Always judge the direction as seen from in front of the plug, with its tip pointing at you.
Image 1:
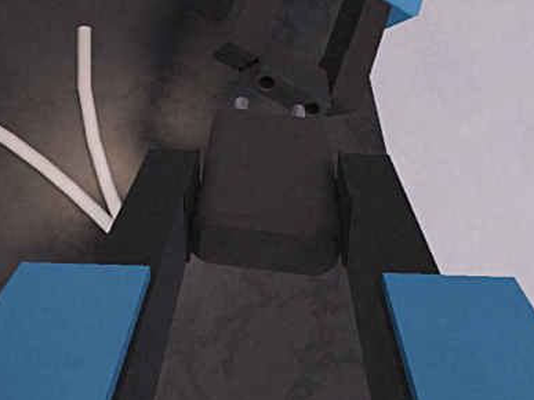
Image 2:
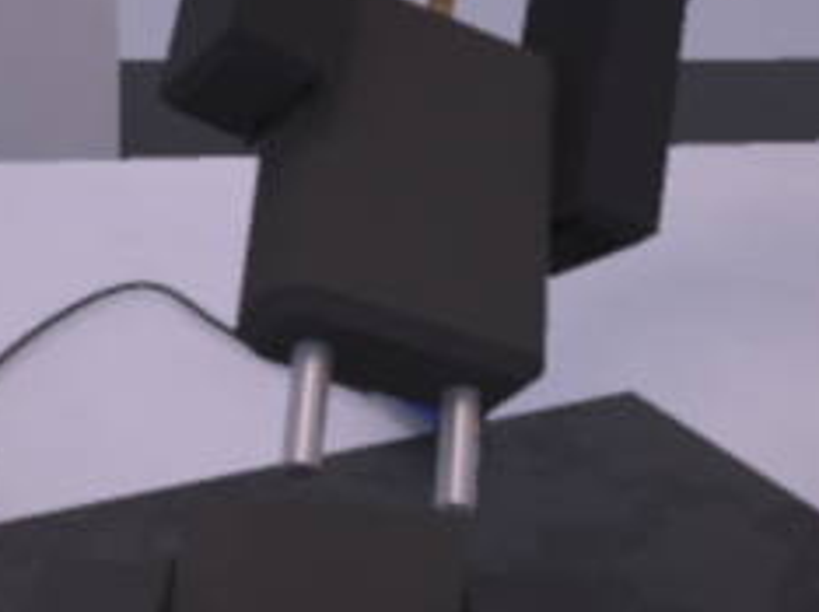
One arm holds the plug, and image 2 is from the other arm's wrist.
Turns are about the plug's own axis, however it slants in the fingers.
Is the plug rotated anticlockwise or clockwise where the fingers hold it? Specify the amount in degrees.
7° anticlockwise
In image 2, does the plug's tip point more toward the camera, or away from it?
toward
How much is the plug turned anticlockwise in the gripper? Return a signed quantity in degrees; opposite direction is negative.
+7
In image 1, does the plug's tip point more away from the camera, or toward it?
away
